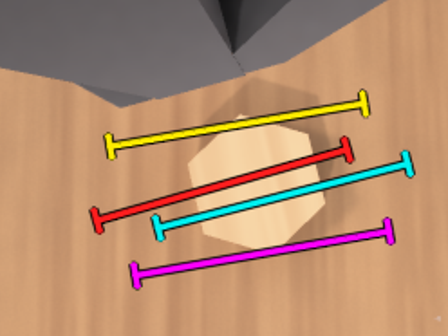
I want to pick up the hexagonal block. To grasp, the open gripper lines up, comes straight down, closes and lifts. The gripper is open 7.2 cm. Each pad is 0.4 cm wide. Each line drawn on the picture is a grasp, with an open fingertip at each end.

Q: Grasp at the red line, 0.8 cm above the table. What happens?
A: It's held firmly, and lifts cleanly.
